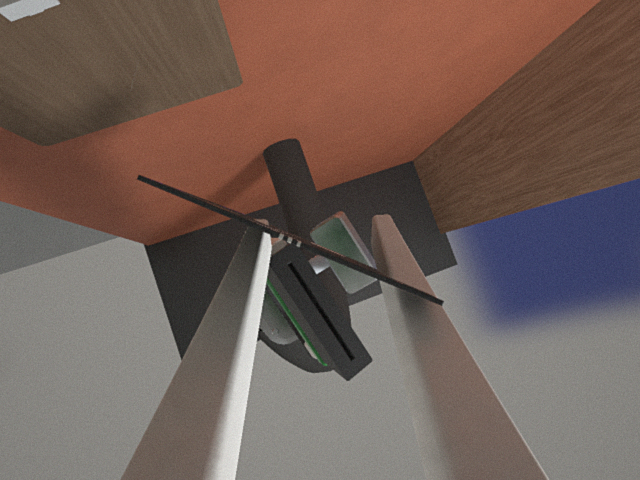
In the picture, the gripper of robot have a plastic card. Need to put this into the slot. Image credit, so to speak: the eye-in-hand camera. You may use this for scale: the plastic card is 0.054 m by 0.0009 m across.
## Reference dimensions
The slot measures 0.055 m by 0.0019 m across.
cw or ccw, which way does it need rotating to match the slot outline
cw
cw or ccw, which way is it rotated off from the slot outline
ccw
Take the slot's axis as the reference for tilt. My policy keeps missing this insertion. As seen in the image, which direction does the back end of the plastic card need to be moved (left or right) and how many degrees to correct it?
Right, 15.8 degrees
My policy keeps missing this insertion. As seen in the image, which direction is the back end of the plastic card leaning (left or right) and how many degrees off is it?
Left, 15.8 degrees
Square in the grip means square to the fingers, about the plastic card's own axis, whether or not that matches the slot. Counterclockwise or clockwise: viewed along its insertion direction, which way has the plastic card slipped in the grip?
It has slipped clockwise in the grip.
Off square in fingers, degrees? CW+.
+24.7°
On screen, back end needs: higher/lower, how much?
Higher, 4.8°
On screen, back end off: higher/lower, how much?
Lower, 4.8°
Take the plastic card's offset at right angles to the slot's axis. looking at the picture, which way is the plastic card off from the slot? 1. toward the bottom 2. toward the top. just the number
2
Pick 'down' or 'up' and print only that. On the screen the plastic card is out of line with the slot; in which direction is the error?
up
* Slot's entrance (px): (321, 311)
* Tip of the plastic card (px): (307, 241)
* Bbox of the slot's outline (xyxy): [288, 263, 353, 359]
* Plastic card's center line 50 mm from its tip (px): (301, 240)
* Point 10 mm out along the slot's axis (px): (327, 314)
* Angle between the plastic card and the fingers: 33.7°
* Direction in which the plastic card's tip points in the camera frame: [0.00, 0.01, 1.00]
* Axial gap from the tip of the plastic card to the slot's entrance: 27.5 mm
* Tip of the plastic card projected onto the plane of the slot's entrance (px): (293, 246)
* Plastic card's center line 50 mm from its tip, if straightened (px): (352, 225)
